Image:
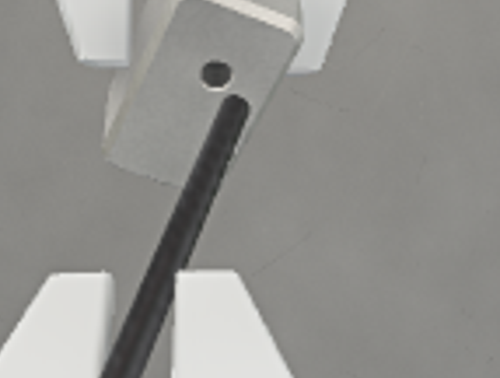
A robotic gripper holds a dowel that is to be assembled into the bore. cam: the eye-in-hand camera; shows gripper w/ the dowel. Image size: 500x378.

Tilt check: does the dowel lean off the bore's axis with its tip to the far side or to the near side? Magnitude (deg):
0°
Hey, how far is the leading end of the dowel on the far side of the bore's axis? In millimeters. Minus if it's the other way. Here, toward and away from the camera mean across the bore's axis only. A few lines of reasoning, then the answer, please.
Tip at (235, 107), bore at (216, 75)
Gap along the axis ≈ 8.6 mm
Pushed straight in, it lands at (235, 72)
Its miss has a component of 3.7 px to the near side
Scale that way ≈ 5.97 px/mm
Offset = 3.7 / 5.97 = 0.6 mm
Answer: -0.6
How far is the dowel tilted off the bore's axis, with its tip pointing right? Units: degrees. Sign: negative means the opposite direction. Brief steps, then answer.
Tip at (235, 107)
30 mm back along its center line: (174, 251)
If it were straight, that would be at (237, 257)
The difference has a component of 63.0 px left
At about 8.45 px/mm, that's 63.0 / 8.45 = 7.5 mm
Its tail end leans asin(7.5 / 30) = 14° that way, so its tip points right
Answer: +14
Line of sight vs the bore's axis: 34°
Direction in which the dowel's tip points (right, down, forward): [0.25, -0.69, 0.68]
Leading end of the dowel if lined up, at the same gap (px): (215, 111)
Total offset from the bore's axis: 2.8 mm
